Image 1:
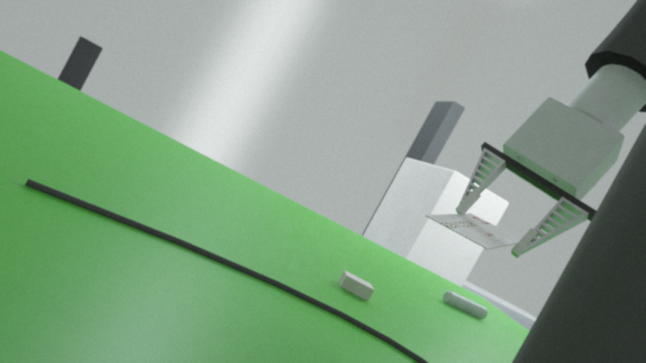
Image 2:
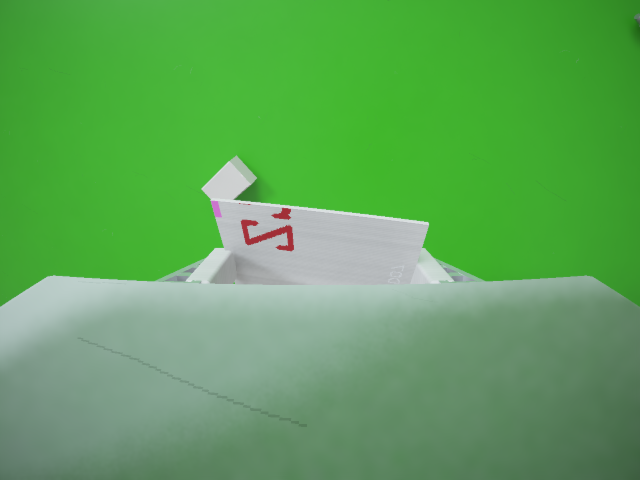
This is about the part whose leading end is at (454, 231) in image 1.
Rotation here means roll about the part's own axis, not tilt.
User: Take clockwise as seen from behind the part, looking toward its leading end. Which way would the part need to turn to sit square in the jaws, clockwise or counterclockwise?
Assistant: counterclockwise
